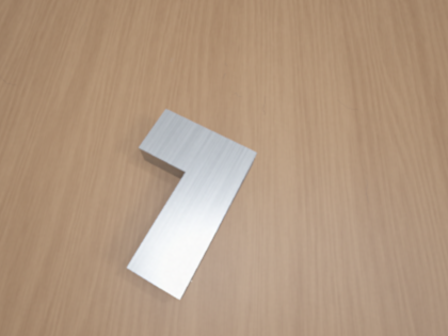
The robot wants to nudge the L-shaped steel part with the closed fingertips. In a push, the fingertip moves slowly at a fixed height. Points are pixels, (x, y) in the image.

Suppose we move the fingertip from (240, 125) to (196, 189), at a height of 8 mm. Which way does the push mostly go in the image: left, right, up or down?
down

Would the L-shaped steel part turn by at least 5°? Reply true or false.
false
